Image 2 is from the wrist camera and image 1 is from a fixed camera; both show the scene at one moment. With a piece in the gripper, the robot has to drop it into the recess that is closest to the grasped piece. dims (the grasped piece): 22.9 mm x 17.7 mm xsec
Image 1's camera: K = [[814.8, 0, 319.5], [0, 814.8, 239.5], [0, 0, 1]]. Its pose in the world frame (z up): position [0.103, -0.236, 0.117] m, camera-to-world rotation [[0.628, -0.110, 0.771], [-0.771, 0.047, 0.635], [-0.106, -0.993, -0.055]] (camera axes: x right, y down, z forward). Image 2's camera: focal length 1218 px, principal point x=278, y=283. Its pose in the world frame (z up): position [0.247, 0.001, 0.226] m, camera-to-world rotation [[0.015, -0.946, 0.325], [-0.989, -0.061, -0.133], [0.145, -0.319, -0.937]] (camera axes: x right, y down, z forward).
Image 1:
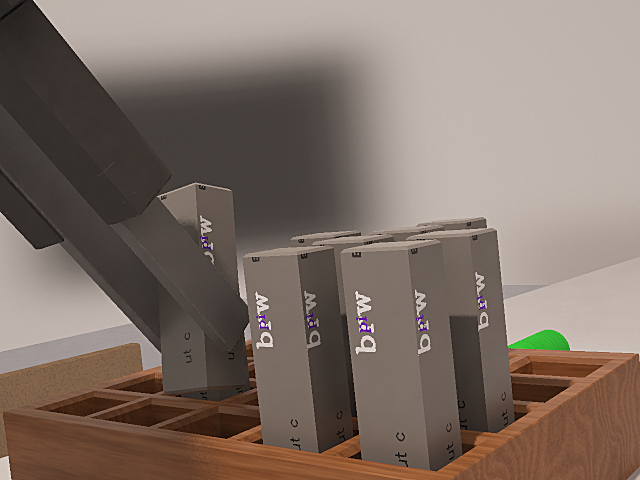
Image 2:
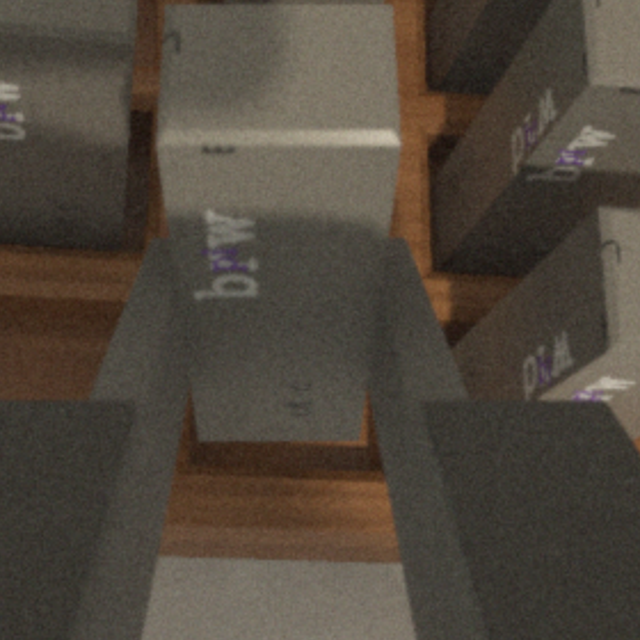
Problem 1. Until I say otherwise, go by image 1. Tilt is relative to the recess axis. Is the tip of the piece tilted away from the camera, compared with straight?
No
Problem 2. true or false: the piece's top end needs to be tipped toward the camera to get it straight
true
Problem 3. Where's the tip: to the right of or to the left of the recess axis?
Left
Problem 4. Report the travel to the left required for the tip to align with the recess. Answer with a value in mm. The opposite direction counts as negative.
-4.8
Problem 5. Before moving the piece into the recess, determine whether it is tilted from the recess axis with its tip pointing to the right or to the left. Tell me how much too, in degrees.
3° left
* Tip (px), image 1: x=204, y=390
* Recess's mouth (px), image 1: x=222, y=420
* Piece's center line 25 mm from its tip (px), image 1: x=200, y=319
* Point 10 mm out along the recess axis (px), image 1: x=218, y=392
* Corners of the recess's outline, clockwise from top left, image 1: x=164, y=427, x=218, y=407, x=279, y=414, x=226, y=436
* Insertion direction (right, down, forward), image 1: [0.11, 0.99, 0.06]
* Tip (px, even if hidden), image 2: x=278, y=387
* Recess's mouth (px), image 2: x=290, y=385
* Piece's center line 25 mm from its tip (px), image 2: x=278, y=303
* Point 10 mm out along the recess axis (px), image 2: x=301, y=368
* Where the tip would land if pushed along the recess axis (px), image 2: x=268, y=405
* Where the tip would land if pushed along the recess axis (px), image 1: x=208, y=422
